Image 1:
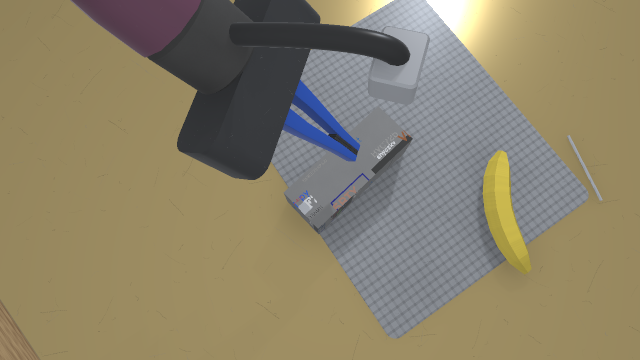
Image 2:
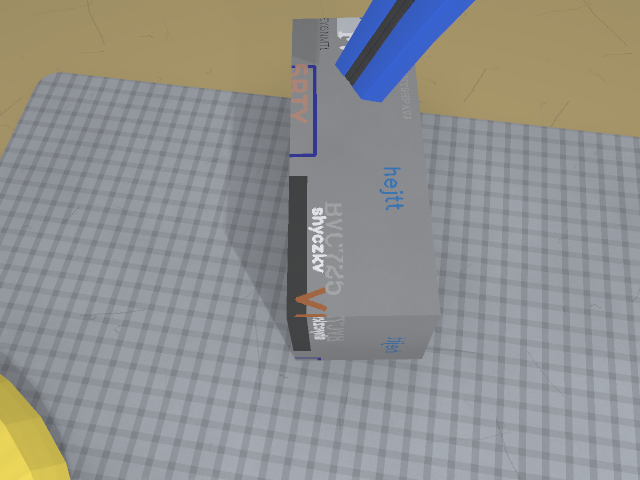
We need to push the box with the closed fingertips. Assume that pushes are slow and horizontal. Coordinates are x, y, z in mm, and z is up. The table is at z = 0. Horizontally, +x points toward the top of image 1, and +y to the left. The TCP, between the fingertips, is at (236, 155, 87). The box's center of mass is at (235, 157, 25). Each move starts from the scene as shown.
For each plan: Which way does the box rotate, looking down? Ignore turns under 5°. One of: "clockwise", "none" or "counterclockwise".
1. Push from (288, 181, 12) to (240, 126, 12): clockwise
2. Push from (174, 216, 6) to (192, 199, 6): none
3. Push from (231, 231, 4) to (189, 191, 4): counterclockwise
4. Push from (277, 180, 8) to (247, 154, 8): clockwise
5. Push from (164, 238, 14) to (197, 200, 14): none
